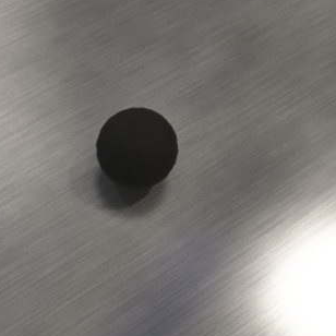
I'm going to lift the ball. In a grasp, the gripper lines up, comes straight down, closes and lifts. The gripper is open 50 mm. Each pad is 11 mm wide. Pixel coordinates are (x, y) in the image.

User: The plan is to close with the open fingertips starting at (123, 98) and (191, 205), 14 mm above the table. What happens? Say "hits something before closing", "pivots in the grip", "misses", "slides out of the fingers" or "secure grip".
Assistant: secure grip
